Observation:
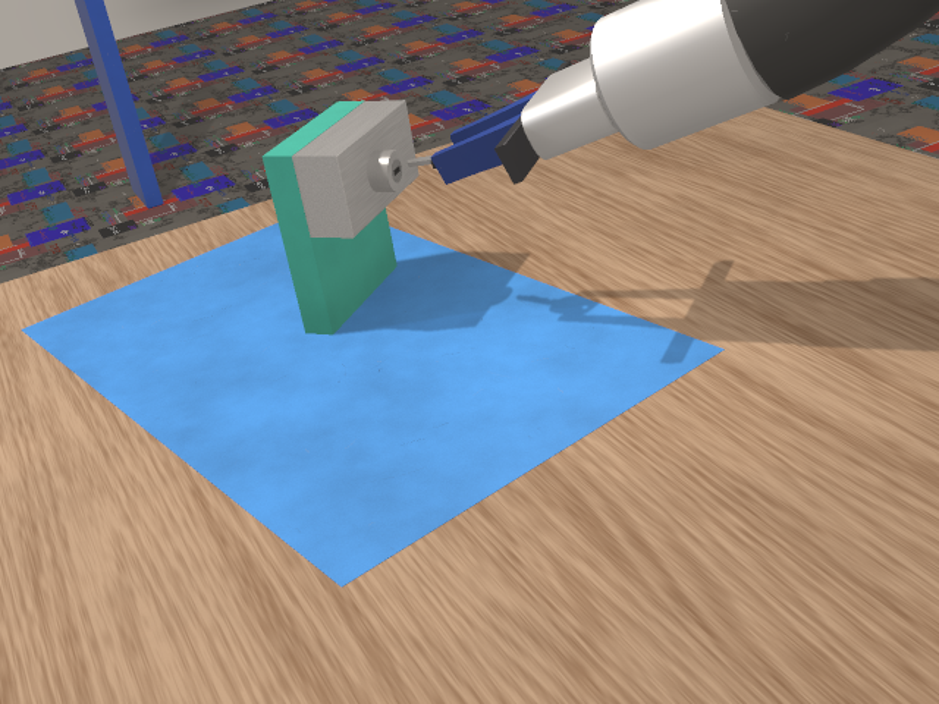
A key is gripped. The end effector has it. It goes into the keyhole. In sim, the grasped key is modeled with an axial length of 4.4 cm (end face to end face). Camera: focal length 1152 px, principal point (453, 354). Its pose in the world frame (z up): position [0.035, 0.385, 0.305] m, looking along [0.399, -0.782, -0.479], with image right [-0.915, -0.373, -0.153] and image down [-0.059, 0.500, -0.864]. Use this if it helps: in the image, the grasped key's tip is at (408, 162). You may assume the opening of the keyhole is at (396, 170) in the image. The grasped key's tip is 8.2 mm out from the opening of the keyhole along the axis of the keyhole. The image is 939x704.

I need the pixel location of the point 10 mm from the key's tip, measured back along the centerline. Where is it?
(421, 160)
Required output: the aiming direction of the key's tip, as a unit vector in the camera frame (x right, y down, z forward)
[-0.73, -0.01, 0.69]
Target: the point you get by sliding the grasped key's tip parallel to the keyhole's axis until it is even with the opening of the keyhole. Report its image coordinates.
(395, 162)
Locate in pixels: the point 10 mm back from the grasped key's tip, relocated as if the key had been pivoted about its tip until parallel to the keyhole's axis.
(424, 162)
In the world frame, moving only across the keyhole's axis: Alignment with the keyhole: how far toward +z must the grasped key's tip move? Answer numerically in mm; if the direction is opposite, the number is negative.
-4.8
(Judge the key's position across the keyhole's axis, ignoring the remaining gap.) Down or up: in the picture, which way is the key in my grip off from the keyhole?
up
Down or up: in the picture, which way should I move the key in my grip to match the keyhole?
down
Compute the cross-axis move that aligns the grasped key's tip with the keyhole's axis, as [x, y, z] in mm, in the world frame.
[0.0, 0.1, -4.8]
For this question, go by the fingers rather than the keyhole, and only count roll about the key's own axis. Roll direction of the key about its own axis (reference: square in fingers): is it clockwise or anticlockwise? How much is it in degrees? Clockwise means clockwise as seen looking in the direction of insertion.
Hard to tell from this view: probably between 17° clockwise and 34° anticlockwise. I'd look again from closer, or from another side.
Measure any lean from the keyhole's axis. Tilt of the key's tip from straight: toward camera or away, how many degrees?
Away, 19°
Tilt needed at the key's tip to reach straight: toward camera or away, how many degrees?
Toward, 19°
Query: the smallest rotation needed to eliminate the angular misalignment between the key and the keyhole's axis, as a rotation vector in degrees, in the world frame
[0, -12, 16]
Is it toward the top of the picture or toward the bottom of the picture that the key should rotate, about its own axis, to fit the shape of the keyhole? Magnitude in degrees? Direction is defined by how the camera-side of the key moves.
Can't tell exactly from this view: somewhere between 39° up and 12° down. A closer look or another angle would help.
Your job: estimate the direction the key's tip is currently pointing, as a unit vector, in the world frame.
[0.94, -0.27, -0.21]
